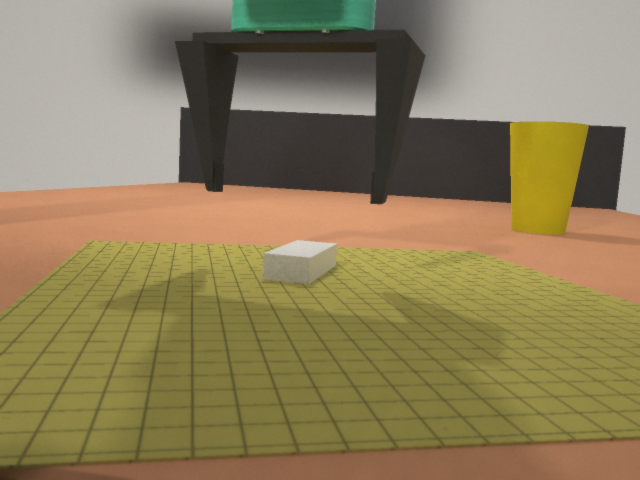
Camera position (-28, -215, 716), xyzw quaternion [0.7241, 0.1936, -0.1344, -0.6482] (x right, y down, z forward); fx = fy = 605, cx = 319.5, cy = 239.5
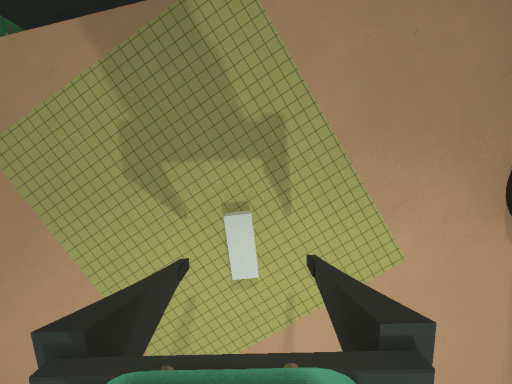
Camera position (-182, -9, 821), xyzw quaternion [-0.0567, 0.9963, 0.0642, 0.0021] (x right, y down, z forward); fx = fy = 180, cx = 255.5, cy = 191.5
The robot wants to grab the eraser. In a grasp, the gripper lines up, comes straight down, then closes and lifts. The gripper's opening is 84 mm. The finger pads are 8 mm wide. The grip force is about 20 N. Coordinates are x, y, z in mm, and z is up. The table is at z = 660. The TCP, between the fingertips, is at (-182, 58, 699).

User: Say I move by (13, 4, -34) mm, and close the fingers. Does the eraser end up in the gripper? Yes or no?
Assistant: Yes

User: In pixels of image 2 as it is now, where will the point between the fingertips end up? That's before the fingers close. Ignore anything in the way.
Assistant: (235, 244)

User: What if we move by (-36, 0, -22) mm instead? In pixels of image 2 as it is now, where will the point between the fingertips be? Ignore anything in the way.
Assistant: (291, 252)

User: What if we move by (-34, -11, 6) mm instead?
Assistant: (298, 256)

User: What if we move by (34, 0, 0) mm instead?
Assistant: (200, 255)

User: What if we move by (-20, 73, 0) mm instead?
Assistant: (263, 353)

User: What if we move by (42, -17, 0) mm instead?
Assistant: (190, 232)

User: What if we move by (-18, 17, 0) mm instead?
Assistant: (270, 285)
